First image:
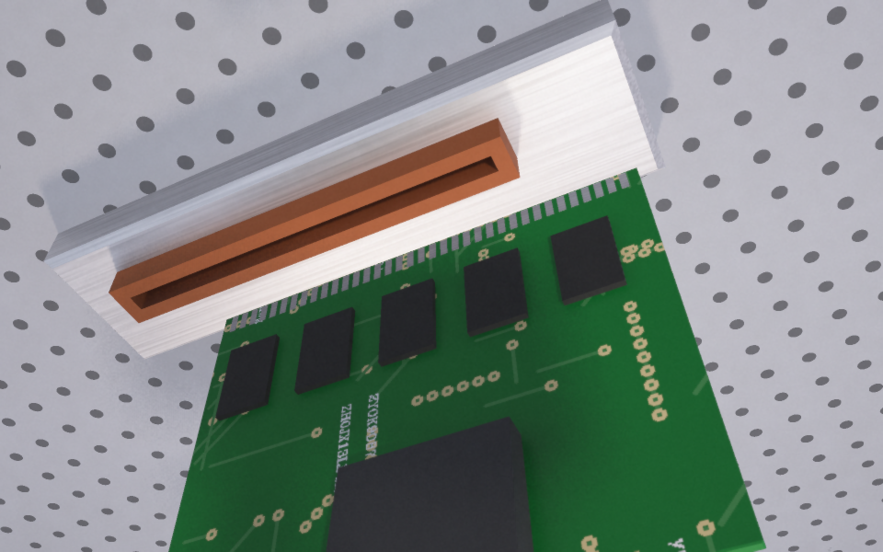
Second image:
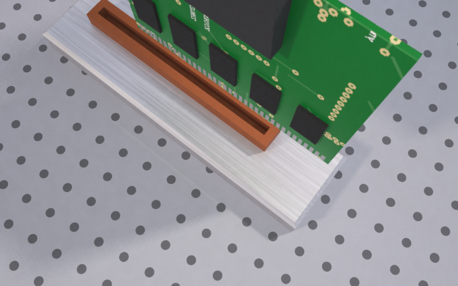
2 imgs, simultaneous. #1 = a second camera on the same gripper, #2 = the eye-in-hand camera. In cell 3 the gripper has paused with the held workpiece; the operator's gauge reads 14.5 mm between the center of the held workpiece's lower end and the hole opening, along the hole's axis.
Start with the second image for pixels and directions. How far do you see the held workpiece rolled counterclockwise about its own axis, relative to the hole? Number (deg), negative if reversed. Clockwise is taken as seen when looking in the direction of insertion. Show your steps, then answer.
Across its leading end, its midline runs from (143, 28) to (324, 159)
Matched to the hole, that would run from (143, 28) to (324, 159)
So it's rolled about 0°
=> 0

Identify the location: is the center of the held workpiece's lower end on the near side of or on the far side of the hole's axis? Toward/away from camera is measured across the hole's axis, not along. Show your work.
The second image: leading end at (229, 90), hole at (180, 67)
The first image: leading end at (419, 251), hole at (303, 238)
Let g be the gap along the axis, d the offset away from the second image's camera, and s the offset to the right in the second image
s ≈ 15.2 mm
In the second image it looks -9.9 mm out along the axis: 0.47 g + 0.88 d - 0.09 s = -9.9
In the first image it looks -1.1 mm out along the axis: 0.63 g - 0.08 d - 0.77 s = -1.1
Solving: g = 14.6 mm, d = -17.5 mm
=> Near side
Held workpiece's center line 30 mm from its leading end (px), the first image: (418, 390)
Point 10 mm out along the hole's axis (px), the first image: (297, 273)
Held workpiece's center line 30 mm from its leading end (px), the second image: (230, 39)
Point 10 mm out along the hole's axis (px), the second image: (176, 53)
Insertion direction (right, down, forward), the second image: [0.00, 0.30, 0.95]
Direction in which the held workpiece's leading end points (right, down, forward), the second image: [0.00, 0.30, 0.95]
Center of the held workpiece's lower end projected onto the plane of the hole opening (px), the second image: (229, 108)
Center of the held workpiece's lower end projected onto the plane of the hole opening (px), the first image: (419, 199)
